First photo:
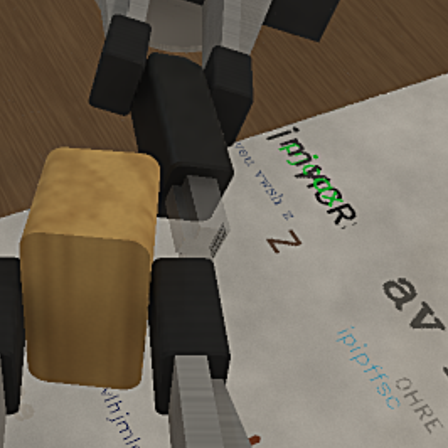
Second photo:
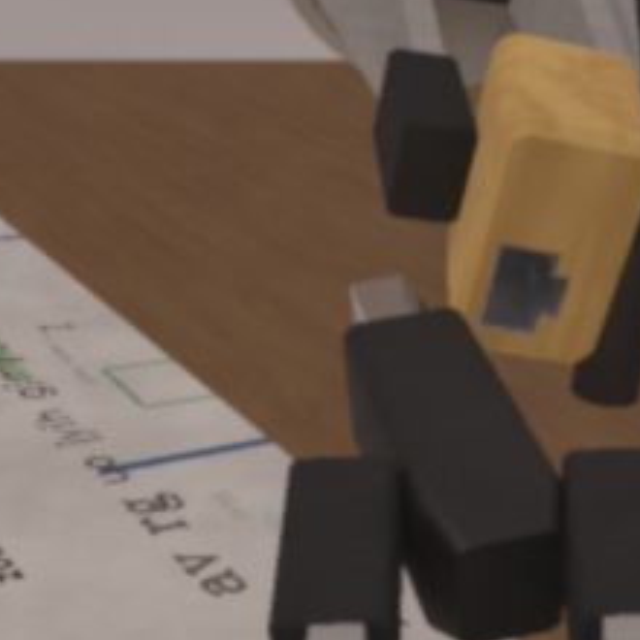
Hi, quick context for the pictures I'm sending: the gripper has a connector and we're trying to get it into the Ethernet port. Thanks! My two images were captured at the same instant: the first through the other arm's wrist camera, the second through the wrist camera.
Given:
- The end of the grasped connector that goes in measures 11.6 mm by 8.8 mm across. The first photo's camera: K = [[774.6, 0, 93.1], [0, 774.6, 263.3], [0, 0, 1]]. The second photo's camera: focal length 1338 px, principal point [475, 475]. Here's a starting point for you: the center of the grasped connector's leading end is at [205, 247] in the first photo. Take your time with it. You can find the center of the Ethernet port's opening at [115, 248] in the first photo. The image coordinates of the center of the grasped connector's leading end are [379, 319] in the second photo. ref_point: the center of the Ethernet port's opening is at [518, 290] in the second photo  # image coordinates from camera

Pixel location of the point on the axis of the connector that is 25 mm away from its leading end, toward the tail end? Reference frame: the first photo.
[183, 162]
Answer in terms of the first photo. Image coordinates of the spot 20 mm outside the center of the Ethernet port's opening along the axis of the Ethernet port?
[125, 189]
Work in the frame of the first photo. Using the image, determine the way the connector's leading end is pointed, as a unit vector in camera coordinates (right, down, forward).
[0.10, 0.78, -0.62]
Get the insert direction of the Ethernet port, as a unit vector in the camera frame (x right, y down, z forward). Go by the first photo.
[-0.13, 0.65, -0.75]
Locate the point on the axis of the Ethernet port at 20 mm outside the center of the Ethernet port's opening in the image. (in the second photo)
[525, 382]
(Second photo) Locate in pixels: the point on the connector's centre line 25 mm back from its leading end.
[427, 420]
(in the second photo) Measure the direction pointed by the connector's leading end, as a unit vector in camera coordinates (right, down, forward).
[-0.28, -0.55, 0.79]
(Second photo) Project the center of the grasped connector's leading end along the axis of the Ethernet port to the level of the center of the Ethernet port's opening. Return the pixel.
[381, 288]
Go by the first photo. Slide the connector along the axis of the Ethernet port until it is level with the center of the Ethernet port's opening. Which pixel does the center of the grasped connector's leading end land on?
[204, 270]
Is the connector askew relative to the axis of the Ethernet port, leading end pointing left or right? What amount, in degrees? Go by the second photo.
15 degrees left
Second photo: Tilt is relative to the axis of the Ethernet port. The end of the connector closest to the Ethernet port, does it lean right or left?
It leans left.
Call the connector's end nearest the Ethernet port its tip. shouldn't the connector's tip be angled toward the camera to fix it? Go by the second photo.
yes
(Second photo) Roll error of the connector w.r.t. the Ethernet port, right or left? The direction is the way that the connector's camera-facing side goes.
Left
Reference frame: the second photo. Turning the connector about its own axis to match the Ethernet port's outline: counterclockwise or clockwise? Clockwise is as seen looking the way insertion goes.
Clockwise
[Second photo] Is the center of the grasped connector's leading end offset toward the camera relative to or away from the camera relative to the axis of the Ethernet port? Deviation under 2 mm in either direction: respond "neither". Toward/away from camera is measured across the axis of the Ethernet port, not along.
neither
